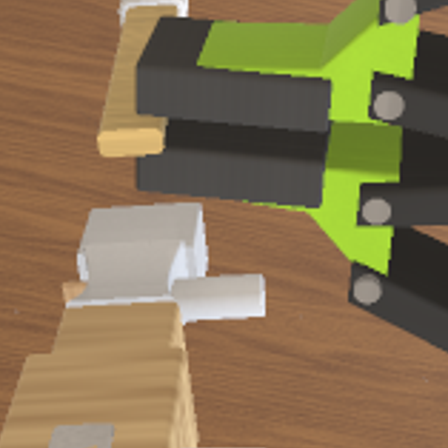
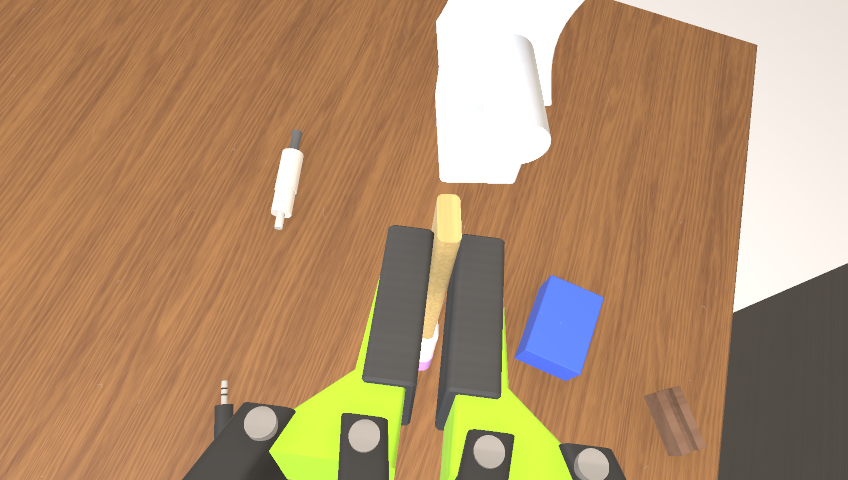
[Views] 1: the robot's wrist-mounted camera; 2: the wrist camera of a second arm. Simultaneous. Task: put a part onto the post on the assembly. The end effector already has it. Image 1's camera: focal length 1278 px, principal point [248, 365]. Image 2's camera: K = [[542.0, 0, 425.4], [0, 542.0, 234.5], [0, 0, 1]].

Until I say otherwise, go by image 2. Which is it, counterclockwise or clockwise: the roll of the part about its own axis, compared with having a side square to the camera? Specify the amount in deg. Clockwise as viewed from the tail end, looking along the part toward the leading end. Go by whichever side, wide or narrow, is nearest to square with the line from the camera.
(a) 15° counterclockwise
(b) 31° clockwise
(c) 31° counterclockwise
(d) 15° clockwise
a
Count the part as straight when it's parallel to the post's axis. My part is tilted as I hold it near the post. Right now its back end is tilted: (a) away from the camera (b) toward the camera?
a
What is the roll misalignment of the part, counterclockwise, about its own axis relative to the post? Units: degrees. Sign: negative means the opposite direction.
1
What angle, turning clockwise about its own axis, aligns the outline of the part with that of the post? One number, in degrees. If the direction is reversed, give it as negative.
1
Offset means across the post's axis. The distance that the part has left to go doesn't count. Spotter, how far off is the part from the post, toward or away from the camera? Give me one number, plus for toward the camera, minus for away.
+4.8 mm
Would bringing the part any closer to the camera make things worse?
Yes
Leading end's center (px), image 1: [149, 235]
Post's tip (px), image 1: [130, 142]
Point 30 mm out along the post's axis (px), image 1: [114, 236]
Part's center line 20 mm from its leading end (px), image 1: [132, 312]
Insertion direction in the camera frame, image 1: [0.00, -0.57, 0.82]
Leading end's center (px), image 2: [473, 136]
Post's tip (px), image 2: [449, 217]
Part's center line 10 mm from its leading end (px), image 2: [487, 78]
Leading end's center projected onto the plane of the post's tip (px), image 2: [447, 241]
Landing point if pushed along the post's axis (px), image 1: [161, 143]
